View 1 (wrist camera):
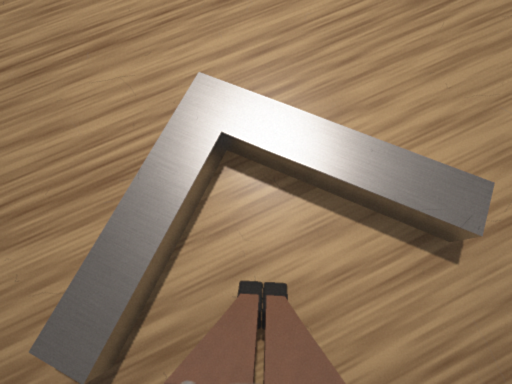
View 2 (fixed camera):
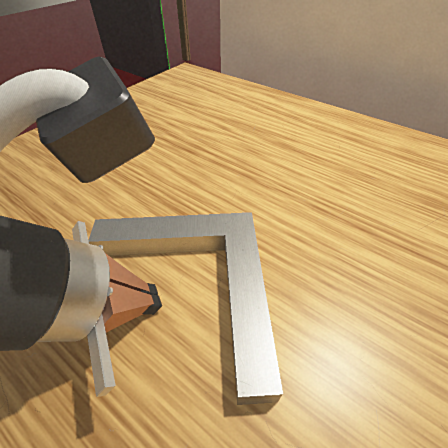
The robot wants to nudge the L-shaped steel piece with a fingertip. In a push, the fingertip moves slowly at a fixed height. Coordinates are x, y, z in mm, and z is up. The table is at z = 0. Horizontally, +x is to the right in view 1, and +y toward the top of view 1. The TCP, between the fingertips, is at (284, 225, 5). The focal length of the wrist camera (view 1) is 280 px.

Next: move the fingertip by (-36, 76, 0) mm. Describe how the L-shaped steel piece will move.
It slides, and turns clockwise by about 15° (seen from above).
